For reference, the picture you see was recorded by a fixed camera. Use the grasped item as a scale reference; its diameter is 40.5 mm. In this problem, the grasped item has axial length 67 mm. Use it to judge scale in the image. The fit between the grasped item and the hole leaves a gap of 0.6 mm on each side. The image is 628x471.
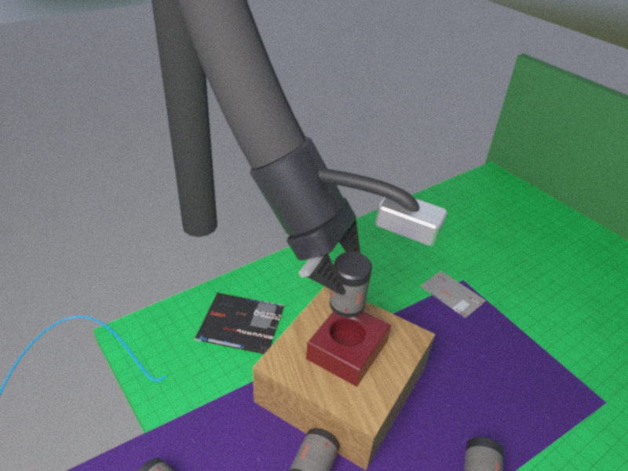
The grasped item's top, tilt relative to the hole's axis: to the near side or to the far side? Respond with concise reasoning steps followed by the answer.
If it were straight, the grasped item would be seen about 44° from end-on
It's seen about 40° from end-on
Its top leans 44 - 40 = 4° to the near side, so its bottom points to the far side
So: near side

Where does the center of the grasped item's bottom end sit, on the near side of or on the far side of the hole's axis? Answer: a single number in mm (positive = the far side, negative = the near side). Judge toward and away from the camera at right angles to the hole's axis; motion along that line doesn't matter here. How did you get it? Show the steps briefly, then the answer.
Bottom at (346, 304), hole at (347, 330)
Gap along the axis ≈ 41.4 mm
Pushed straight in, it lands at (343, 328)
Its miss has a component of 1.1 px to the far side
Scale that way ≈ 0.65 px/mm
Offset = 1.1 / 0.65 = 1.7 mm
So: 1.7

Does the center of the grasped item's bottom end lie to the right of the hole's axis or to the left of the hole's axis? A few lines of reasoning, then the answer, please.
Bottom at (346, 304), hole at (347, 330)
Gap along the axis ≈ 41.4 mm
Pushed straight in, it lands at (343, 328)
Its miss has a component of 4.4 px left
Scale that way ≈ 0.85 px/mm
Offset = 4.4 / 0.85 = 5.2 mm
So: left
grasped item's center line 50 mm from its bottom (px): (351, 274)
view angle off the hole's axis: 41°
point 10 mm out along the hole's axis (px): (348, 324)
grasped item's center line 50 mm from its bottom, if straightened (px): (351, 272)
